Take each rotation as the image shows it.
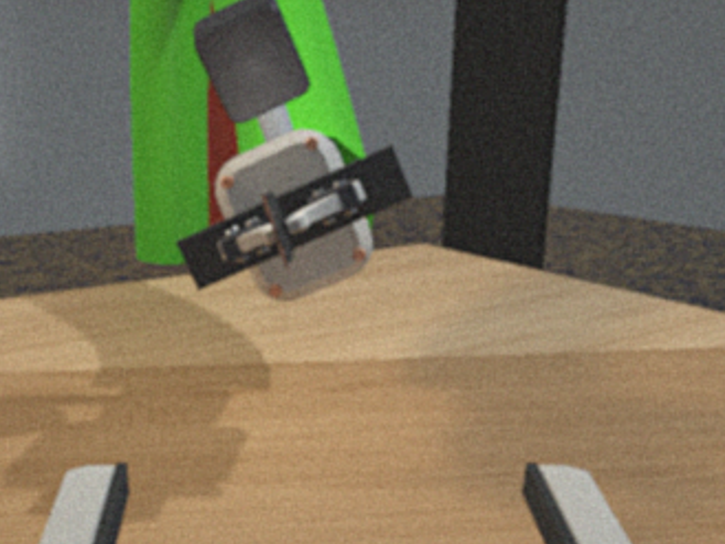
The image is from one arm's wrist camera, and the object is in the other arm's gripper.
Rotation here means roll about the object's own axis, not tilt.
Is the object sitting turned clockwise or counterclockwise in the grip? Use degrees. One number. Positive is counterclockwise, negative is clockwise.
-5
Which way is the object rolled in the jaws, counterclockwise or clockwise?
Clockwise
